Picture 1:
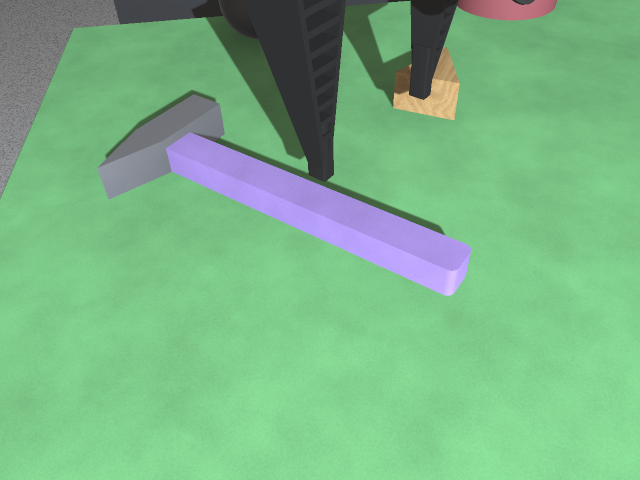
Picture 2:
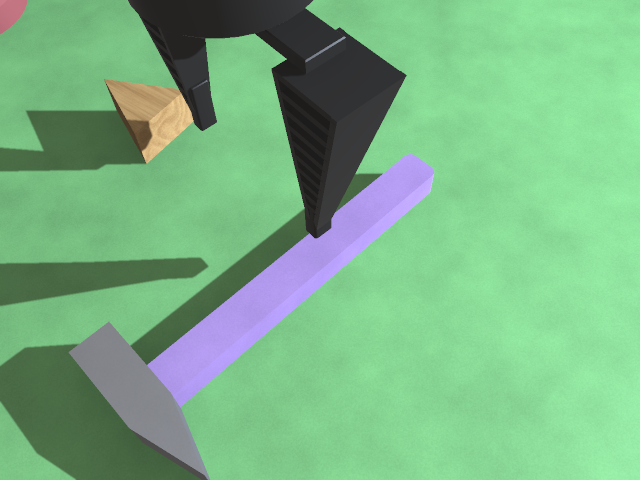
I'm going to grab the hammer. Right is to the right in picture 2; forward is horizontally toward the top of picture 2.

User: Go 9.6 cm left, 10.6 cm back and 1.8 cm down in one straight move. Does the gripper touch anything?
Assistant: Yes.
